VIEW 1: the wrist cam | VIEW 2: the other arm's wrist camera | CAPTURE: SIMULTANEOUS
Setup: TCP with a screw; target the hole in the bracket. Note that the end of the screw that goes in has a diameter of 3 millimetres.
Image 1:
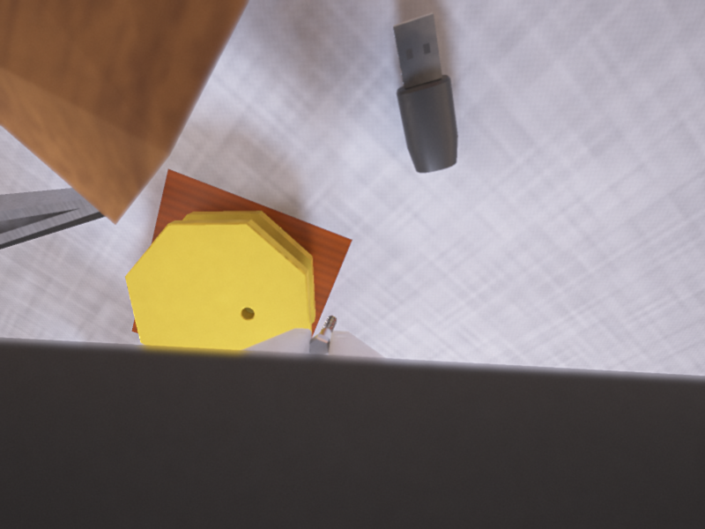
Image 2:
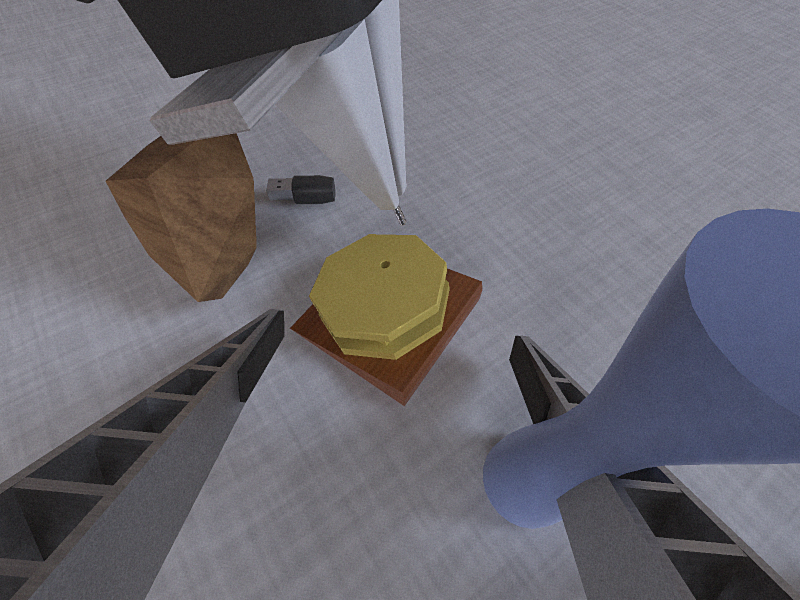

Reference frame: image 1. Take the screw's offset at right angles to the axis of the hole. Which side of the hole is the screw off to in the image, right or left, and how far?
Right, 22.3 mm
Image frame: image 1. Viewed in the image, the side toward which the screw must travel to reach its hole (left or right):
Left
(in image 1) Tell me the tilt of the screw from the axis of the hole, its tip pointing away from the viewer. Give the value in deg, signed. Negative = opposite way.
6
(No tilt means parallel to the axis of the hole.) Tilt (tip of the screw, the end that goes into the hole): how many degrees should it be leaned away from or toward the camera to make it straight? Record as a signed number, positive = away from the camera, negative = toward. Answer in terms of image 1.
-6°
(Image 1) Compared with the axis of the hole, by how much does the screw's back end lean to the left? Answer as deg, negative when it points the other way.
9
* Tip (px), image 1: x=332, y=320
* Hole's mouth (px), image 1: x=247, y=313
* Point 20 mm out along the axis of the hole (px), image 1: x=223, y=355
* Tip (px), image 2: x=403, y=222
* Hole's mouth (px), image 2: x=385, y=264
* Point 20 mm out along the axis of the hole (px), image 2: x=373, y=223
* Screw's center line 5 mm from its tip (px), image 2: x=399, y=214
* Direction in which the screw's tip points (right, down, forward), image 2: [0.32, 0.53, 0.78]
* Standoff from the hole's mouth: 0.4 mm
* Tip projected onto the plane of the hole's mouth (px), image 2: x=403, y=223
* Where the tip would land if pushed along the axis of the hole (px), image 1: x=332, y=319
